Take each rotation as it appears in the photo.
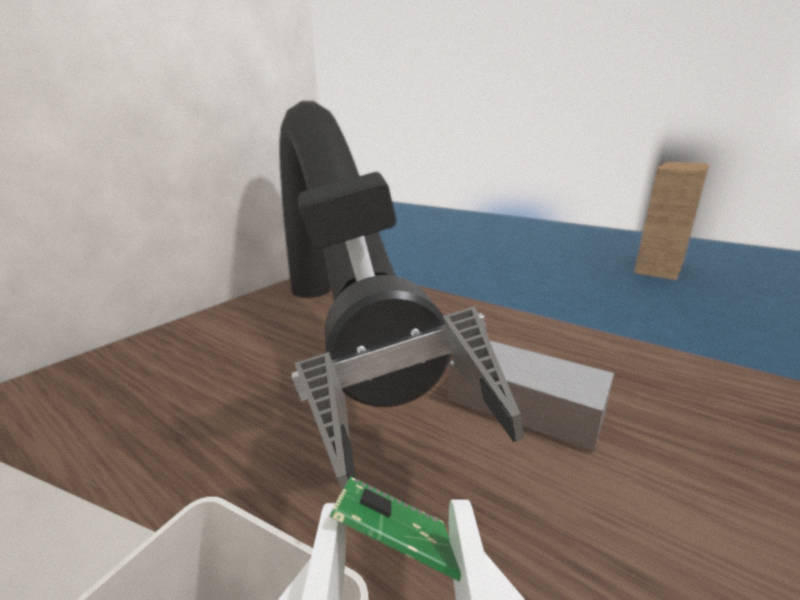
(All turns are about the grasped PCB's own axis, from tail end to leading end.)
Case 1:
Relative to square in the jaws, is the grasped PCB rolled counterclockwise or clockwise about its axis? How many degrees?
26° clockwise
